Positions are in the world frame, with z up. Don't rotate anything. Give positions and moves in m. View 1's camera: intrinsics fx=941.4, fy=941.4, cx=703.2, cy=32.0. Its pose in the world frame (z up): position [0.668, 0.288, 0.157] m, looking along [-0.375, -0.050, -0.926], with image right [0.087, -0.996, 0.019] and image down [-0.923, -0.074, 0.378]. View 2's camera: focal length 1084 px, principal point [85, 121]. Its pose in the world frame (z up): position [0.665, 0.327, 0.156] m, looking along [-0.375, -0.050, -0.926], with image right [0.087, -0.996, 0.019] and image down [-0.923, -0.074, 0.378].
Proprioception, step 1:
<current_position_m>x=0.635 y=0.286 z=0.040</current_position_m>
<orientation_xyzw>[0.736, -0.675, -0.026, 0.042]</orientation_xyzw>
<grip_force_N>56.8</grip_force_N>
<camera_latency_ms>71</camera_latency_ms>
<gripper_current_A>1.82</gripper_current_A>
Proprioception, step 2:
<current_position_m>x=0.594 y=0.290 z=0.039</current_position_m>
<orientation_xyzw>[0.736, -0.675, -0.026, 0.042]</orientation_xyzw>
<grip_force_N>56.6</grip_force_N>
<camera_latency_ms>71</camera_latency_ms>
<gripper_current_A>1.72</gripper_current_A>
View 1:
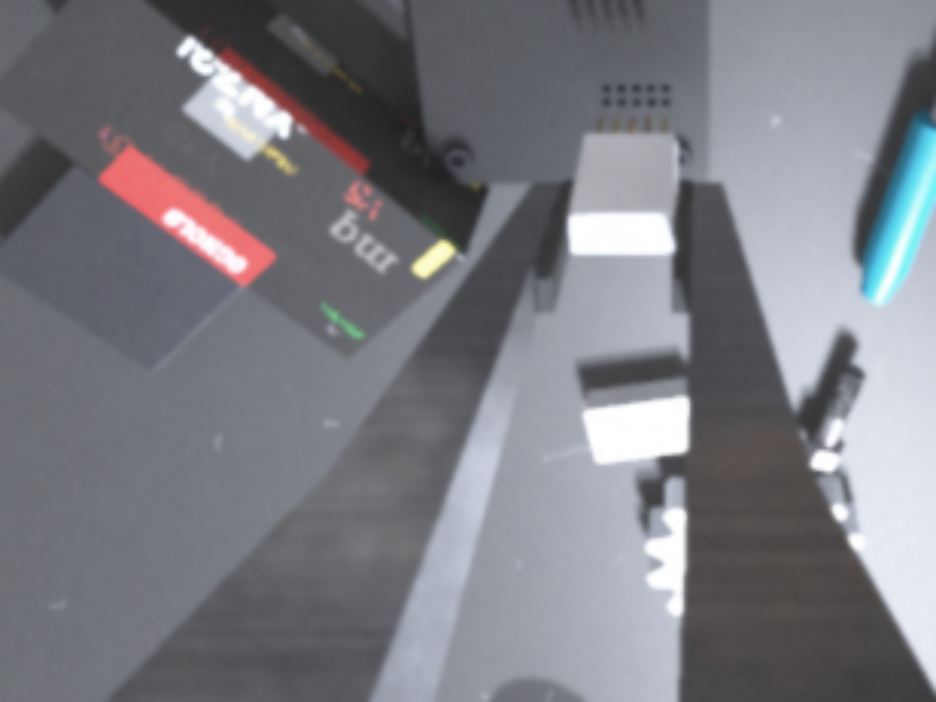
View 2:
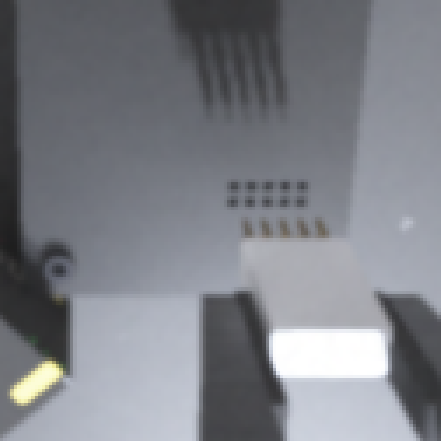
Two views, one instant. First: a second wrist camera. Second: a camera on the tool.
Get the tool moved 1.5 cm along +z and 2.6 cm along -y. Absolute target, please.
x=0.594 y=0.264 z=0.054
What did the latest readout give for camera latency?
71 ms
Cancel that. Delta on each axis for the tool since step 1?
x=-0.041 y=0.004 z=-0.001
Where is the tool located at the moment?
x=0.594 y=0.290 z=0.039
